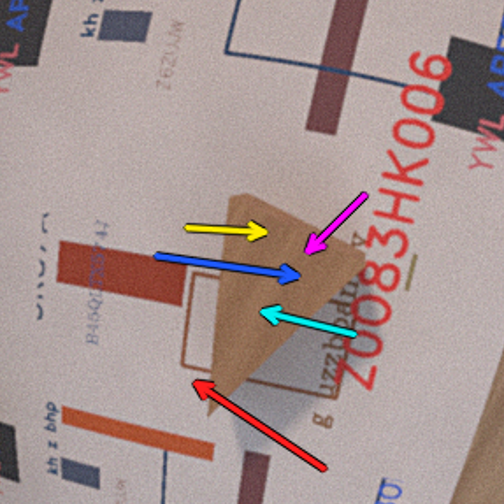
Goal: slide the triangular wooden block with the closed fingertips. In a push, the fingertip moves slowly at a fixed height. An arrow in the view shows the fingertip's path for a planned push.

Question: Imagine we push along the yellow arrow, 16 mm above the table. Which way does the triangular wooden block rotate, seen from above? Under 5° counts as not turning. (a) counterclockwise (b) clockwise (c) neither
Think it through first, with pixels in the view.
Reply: The push goes from (187, 227) to (264, 232).
In the view, it goes mostly right.
The center of mass is at (270, 287).
The push's line passes above the center of mass.
Pushing right, above the center of mass, turns it clockwise.
Answer: b
